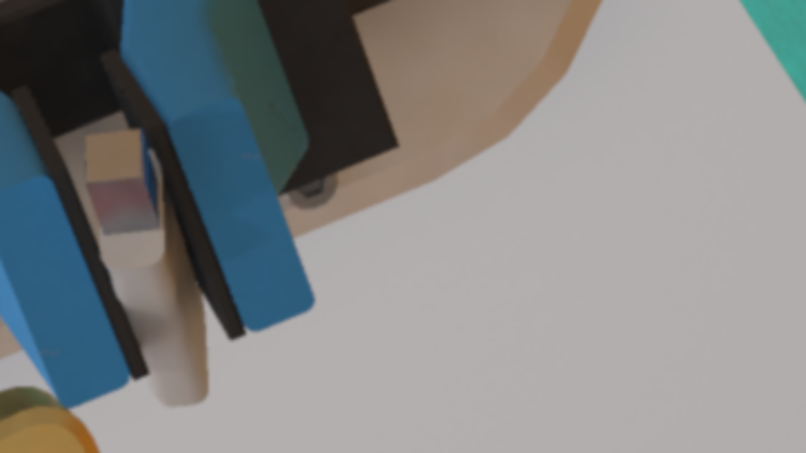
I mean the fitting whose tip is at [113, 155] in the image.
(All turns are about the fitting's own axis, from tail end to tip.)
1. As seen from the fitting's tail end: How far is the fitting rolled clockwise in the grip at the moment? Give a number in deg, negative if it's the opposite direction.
-19
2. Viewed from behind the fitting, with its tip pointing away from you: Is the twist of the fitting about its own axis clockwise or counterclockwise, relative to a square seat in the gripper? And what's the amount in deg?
19° counterclockwise
